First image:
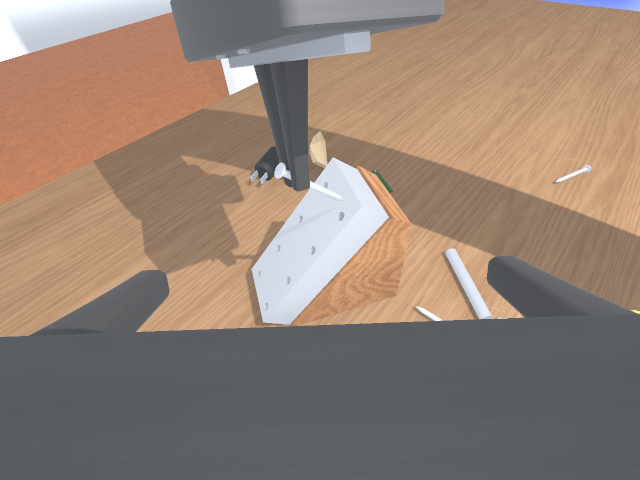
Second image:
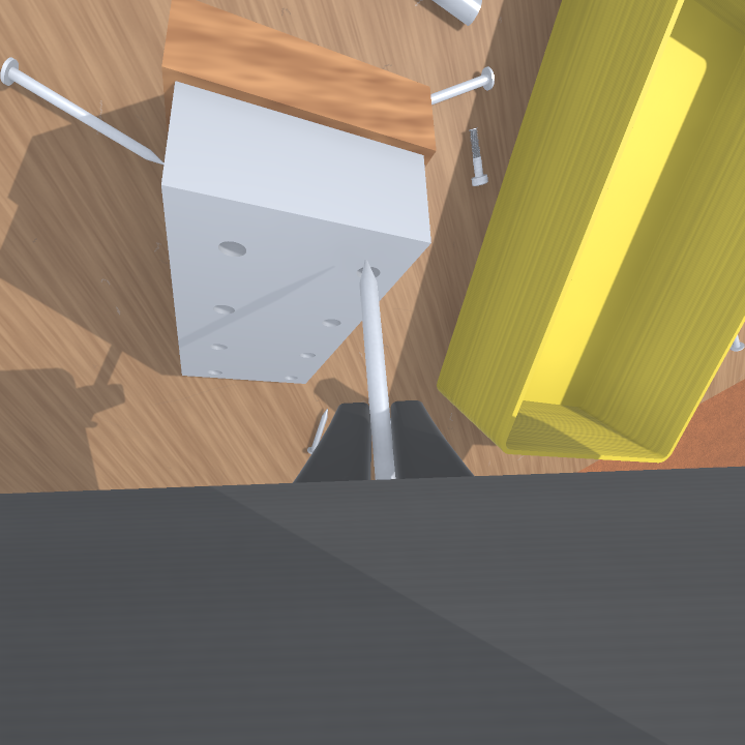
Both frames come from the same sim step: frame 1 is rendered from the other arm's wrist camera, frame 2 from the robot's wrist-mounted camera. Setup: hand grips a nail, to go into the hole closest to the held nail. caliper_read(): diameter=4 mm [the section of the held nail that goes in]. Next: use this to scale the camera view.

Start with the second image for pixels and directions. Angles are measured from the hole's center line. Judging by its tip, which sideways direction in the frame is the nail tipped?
Left
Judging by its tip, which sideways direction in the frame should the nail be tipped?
Right
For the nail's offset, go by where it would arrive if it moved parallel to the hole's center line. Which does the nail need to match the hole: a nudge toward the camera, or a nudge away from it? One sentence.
It needs a nudge away from the camera.
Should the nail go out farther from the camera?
Yes
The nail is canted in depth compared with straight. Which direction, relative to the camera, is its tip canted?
Away from the camera
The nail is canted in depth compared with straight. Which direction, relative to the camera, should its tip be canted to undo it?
Toward the camera
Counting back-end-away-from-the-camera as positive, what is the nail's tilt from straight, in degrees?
-2 degrees
